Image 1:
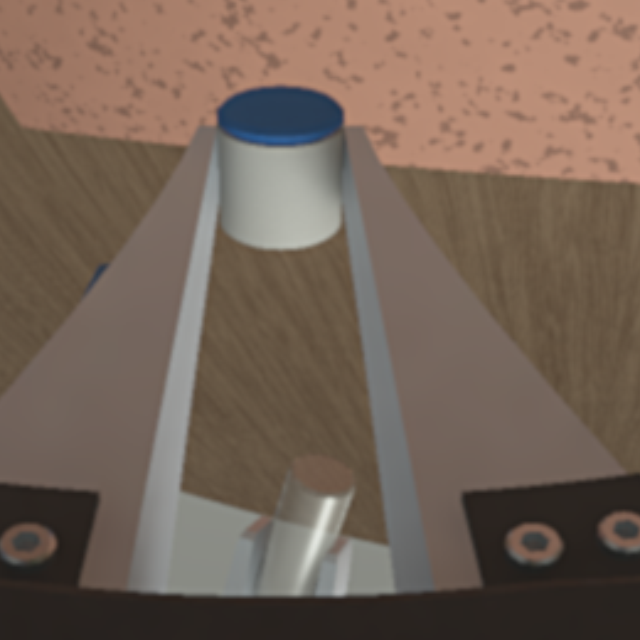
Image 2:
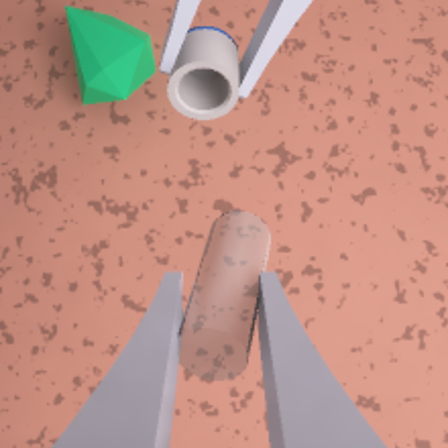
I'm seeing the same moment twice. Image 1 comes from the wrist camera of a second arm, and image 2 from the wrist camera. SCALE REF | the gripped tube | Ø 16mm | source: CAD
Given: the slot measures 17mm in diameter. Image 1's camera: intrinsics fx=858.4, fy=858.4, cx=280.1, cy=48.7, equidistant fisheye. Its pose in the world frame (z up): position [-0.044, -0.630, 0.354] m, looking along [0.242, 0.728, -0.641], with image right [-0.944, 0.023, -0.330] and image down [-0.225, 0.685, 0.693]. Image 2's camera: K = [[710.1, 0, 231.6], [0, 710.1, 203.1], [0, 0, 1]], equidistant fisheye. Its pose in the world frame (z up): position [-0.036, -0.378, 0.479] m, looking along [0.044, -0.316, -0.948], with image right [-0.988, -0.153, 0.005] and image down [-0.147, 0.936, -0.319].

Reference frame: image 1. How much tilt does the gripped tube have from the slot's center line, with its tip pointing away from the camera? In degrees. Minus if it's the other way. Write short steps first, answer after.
Tip at (323, 473)
30 mm back along its center line: (294, 557)
If it were straight, that would be at (319, 550)
The difference has a component of 9.7 px towards the camera
At about 2.94 px/mm, that's 9.7 / 2.94 = 3.3 mm
Its back end leans asin(3.3 / 30) = 6° that way, so its tip points away from the camera
=> +6
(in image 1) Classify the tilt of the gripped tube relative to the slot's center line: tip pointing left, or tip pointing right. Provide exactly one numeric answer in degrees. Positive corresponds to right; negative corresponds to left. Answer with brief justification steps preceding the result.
Tip at (323, 473)
30 mm back along its center line: (294, 557)
If it were straight, that would be at (319, 550)
The difference has a component of 25.1 px left
At about 3.97 px/mm, that's 25.1 / 3.97 = 6.3 mm
Its back end leans asin(6.3 / 30) = 12° that way, so its tip points right
=> +12
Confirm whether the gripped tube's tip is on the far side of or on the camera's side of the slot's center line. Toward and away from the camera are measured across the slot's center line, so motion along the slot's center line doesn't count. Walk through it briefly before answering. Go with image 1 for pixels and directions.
Image 1: tip at (323, 473), slot at (280, 217)
Image 2: tip at (240, 234), slot at (203, 91)
Let g be the gap along the axis, d the offset away from image 1's camera, and s the offset to the right in image 1
s ≈ 10.2 mm
In image 1 it looks 61.0 mm out along the axis: 0.87 g - 0.49 d + 0.02 s = 61.0
In image 2 it looks 36.4 mm out along the axis: 0.57 g + 0.79 d + 0.23 s = 36.4
Solving: g = 67.0 mm, d = -5.2 mm
=> camera's side
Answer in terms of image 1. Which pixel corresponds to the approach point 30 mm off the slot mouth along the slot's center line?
(280, 338)
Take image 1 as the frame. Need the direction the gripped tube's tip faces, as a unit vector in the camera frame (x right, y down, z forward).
[0.21, -0.96, -0.20]
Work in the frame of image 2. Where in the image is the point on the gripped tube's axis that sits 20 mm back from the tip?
(228, 283)
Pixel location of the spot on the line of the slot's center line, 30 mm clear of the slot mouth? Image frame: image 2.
(200, 148)
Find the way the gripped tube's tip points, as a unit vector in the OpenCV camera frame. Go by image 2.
[0.15, -0.55, 0.82]
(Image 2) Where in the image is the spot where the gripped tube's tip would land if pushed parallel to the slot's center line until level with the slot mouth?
(237, 87)
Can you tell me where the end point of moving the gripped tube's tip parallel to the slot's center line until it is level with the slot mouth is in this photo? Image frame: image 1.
(332, 232)
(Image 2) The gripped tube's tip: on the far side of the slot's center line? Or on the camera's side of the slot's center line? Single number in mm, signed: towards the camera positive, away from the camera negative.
+1.8
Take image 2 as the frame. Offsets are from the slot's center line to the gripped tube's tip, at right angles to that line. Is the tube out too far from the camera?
No
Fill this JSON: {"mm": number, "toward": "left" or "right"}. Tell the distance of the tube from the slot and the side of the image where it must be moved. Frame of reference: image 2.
{"mm": 11.4, "toward": "left"}
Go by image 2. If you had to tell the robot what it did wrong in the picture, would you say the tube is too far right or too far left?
I'd say it's too far right.
